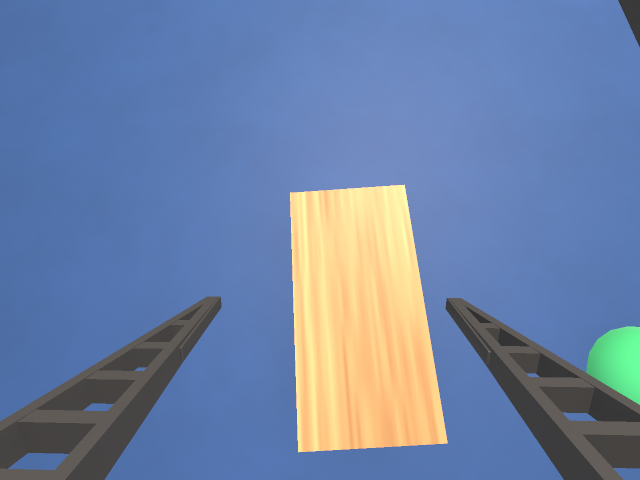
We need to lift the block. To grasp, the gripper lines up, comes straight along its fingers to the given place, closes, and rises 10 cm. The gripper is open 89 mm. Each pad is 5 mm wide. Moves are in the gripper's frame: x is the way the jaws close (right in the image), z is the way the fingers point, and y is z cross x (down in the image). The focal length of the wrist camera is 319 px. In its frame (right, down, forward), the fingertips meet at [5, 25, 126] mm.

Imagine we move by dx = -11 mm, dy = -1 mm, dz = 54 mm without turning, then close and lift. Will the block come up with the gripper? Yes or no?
No

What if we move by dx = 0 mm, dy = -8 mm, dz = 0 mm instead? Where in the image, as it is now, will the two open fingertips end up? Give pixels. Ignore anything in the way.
[219, 284] and [447, 285]

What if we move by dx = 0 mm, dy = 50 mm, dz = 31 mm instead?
[249, 359] and [416, 362]

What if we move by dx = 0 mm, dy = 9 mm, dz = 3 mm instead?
[226, 318] and [440, 320]

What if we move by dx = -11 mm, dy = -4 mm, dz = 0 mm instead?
[193, 291] and [418, 293]

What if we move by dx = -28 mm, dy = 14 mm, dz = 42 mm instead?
[197, 289] and [362, 290]

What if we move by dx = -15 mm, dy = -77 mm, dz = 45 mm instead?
[206, 110] and [395, 107]
